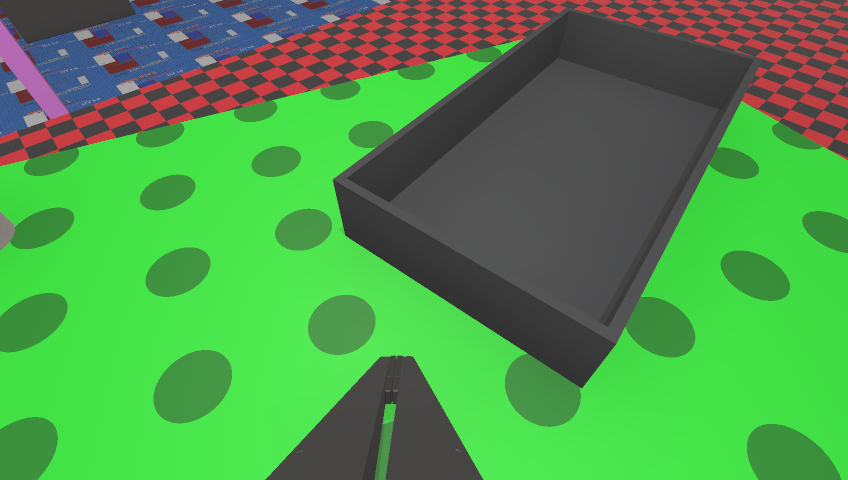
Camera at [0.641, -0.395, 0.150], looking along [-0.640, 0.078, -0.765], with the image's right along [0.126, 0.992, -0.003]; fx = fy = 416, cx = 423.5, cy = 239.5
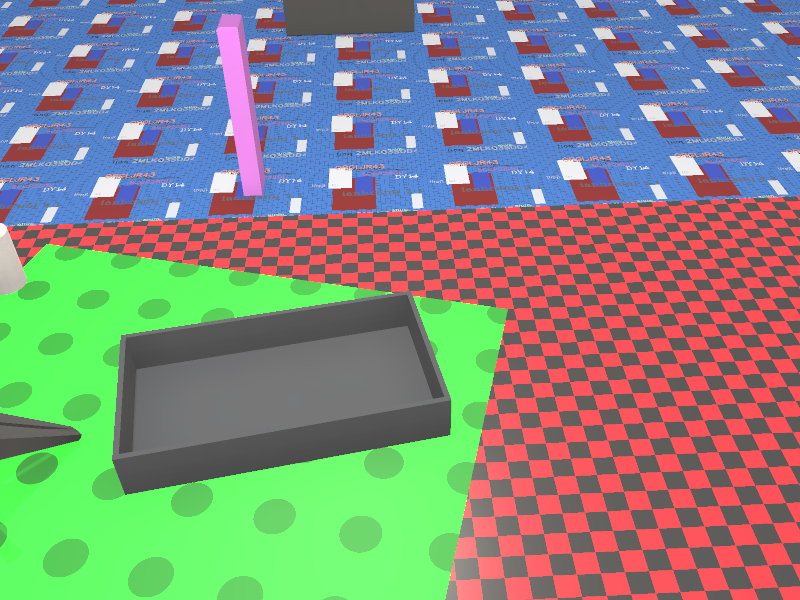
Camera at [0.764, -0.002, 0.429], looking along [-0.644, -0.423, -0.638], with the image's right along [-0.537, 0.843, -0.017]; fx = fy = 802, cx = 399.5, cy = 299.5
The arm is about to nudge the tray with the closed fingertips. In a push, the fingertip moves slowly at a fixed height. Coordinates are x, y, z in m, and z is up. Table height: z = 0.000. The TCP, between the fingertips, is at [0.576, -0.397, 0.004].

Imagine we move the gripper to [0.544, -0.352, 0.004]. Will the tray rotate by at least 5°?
No
